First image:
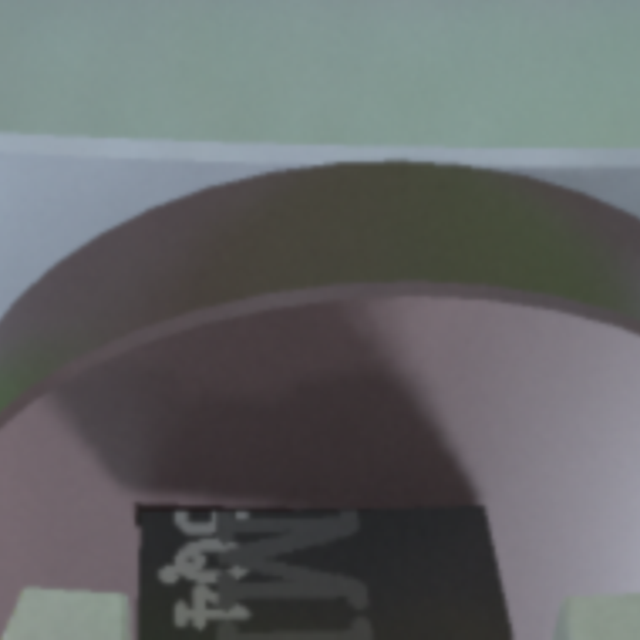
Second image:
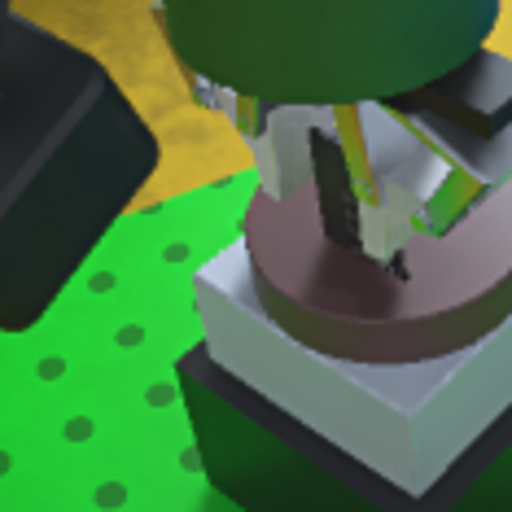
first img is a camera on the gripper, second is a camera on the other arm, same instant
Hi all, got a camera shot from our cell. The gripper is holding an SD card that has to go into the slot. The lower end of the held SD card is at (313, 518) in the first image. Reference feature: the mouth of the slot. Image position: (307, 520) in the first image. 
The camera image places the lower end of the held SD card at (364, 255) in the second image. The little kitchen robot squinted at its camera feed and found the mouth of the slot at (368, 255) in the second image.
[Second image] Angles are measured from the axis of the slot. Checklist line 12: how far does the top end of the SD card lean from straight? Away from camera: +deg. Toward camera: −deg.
2°

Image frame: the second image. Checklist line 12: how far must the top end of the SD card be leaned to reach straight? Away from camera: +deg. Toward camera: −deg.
-2°

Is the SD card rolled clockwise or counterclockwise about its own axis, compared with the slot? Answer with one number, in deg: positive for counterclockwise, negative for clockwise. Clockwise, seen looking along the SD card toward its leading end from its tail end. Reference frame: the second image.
0

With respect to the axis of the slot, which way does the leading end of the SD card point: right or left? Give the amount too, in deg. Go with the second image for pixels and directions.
Right, 2°

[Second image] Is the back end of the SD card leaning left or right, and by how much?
Left, 2°

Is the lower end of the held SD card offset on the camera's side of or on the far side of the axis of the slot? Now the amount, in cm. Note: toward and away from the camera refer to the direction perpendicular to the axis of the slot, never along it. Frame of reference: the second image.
Camera's side, 0.04 cm
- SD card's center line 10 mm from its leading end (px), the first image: (323, 627)
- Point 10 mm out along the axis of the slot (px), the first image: (309, 628)
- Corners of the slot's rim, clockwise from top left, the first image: (132, 502), (482, 508), (478, 532), (134, 527)
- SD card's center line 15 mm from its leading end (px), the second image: (357, 205)
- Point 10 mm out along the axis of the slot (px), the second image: (365, 224)
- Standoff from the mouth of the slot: 0.07 cm
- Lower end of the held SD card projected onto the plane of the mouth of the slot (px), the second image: (364, 257)
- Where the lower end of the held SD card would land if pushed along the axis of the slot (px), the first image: (313, 511)

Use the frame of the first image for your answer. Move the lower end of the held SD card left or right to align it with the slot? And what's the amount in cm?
Left, 0.04 cm

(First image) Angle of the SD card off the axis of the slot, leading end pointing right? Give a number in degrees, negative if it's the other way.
-3

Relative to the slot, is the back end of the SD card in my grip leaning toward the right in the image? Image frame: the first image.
Yes
